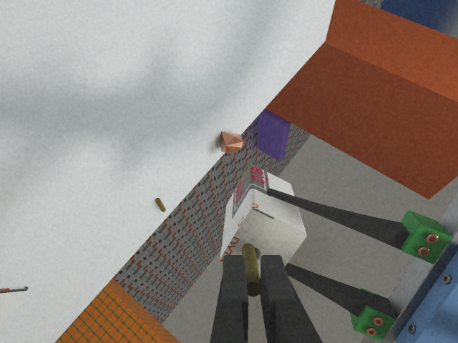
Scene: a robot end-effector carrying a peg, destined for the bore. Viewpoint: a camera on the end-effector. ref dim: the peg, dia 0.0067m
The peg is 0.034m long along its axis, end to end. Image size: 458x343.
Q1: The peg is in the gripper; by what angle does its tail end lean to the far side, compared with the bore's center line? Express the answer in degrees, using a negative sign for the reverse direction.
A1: -8

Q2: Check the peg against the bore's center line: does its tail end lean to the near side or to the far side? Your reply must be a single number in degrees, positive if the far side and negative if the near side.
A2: -8

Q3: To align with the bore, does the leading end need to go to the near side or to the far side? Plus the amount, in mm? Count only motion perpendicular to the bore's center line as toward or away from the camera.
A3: 3.4 mm to the far side

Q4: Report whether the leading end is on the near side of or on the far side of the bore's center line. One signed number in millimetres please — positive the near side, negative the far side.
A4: +3.4

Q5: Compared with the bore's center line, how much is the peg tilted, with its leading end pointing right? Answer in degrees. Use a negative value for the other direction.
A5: -3

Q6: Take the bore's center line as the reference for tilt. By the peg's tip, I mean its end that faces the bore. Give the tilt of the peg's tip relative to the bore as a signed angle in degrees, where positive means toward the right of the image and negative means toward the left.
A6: -3°

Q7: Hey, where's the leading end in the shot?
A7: [248, 249]

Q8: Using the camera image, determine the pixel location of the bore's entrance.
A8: [252, 254]

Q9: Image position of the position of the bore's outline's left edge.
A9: [244, 254]

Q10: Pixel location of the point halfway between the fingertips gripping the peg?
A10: [252, 275]

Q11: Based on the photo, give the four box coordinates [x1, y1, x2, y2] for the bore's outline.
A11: [244, 247, 259, 260]

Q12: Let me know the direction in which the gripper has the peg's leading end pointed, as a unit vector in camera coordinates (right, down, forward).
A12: [0.00, -0.23, 0.97]

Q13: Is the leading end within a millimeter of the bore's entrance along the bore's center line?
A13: Yes

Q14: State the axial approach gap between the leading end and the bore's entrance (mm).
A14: 0.7

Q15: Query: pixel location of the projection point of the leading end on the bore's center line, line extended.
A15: [252, 255]

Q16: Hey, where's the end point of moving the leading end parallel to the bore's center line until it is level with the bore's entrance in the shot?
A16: [248, 248]

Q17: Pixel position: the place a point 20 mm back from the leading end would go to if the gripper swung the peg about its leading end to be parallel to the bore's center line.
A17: [248, 275]
